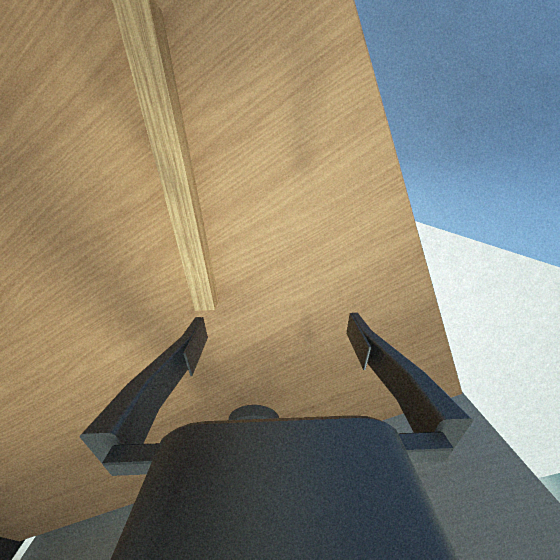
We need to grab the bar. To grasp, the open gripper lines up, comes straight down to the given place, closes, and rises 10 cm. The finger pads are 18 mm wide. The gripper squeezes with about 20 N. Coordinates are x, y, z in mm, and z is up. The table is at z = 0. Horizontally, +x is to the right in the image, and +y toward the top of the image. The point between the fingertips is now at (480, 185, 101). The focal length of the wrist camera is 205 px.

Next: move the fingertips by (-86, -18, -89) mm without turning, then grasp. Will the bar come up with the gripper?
Yes

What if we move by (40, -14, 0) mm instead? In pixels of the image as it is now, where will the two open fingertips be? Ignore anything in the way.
(265, 341) and (399, 337)

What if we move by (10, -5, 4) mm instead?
(220, 336) and (363, 332)

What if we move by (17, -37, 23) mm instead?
(230, 393) and (375, 388)

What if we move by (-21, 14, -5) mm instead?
(173, 307) and (318, 303)
